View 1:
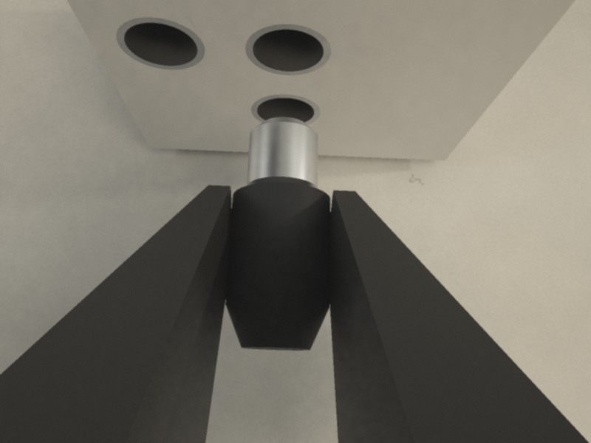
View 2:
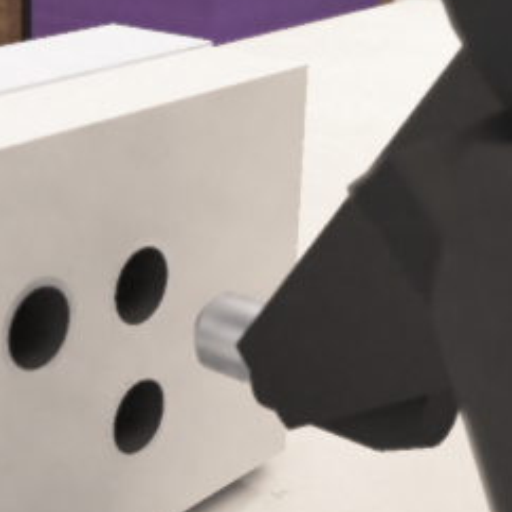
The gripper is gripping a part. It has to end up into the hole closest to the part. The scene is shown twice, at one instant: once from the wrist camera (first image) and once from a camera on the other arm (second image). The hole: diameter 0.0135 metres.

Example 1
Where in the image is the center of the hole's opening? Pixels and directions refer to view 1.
x=288, y=51
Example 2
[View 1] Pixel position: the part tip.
x=284, y=128
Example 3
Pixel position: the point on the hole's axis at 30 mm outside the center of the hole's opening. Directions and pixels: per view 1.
x=282, y=201
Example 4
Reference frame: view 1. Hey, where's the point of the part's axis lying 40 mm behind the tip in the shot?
x=275, y=348
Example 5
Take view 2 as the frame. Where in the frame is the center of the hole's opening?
x=141, y=285
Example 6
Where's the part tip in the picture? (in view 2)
x=211, y=326
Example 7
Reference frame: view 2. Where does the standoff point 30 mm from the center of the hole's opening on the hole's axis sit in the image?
x=293, y=338
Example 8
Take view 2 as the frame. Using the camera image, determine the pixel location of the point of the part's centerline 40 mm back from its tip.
x=441, y=408
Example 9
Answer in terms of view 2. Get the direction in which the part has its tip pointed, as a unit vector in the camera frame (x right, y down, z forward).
[-0.71, -0.22, 0.67]
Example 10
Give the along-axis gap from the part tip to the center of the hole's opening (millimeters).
14.7 mm
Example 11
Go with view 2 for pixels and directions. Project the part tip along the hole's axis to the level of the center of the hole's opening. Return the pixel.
x=140, y=301
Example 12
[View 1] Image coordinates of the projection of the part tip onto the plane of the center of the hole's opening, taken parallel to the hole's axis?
x=287, y=59
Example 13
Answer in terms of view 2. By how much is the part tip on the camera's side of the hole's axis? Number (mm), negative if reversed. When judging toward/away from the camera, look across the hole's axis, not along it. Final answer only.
-1.2
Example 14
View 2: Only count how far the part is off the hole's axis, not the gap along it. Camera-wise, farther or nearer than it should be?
Farther
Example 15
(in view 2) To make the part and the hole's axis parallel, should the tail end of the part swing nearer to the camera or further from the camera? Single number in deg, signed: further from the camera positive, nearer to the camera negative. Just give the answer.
0
